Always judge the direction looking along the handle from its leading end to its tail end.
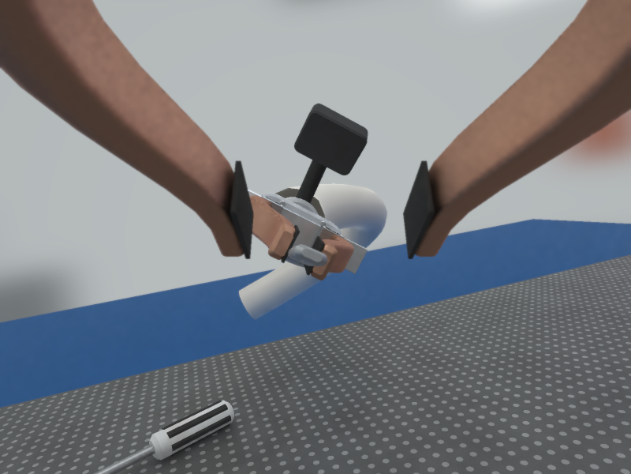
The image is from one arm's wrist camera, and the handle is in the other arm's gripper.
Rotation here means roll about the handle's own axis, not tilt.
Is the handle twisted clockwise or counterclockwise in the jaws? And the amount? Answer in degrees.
3 deg counterclockwise
